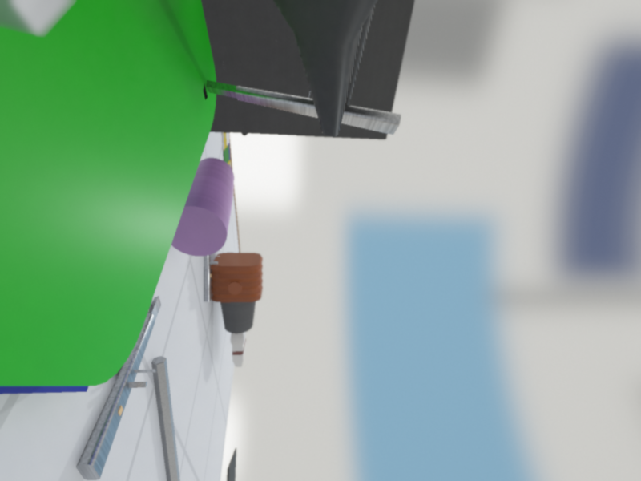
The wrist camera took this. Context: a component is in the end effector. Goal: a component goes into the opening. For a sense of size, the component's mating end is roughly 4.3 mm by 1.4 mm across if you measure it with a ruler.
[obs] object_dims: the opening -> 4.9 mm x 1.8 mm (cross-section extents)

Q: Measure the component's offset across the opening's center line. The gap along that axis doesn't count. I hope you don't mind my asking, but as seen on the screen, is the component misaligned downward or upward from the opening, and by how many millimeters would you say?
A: Upward, 1.5 mm
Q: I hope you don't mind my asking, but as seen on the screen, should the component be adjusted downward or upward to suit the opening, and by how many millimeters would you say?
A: Downward, 1.5 mm
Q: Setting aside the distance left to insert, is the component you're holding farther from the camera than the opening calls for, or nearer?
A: Farther
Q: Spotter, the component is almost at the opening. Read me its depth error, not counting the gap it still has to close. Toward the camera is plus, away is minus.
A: -1.6 mm
